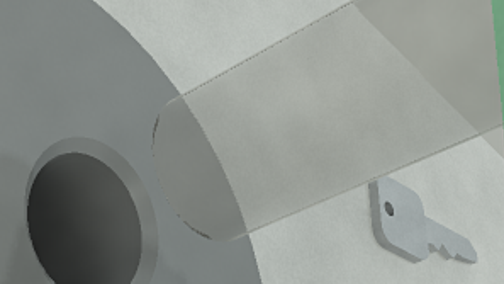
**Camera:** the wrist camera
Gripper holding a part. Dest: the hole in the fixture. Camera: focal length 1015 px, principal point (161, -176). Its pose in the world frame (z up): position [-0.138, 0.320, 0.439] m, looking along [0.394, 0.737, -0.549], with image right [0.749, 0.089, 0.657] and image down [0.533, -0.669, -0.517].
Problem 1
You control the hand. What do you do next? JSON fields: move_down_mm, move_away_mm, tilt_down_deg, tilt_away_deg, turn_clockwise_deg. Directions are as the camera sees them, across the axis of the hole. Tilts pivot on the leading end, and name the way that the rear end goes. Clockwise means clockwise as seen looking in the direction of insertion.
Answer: {"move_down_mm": 0.0, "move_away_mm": -0.2, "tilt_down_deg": 0, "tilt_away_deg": 0, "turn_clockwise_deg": 0}
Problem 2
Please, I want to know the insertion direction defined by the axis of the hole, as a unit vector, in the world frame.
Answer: [0.00, 0.00, -1.00]
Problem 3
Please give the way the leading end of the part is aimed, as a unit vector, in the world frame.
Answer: [0.00, 0.00, -1.00]
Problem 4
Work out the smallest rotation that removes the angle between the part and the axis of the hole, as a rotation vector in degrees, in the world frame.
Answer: [0, 0, 0]
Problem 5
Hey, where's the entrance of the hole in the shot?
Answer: (94, 220)
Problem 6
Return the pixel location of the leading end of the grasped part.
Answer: (202, 168)
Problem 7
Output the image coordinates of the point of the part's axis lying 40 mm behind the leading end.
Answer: (438, 52)
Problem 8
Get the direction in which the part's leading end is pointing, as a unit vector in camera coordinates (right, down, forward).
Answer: [-0.66, 0.52, 0.55]
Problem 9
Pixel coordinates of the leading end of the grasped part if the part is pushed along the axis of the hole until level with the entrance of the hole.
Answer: (95, 220)
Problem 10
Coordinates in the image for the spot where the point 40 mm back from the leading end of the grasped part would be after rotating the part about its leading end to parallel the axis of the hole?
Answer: (438, 52)
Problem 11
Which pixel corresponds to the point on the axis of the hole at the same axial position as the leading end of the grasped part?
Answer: (201, 168)
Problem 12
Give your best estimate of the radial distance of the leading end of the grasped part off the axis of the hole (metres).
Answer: 0.0002 m
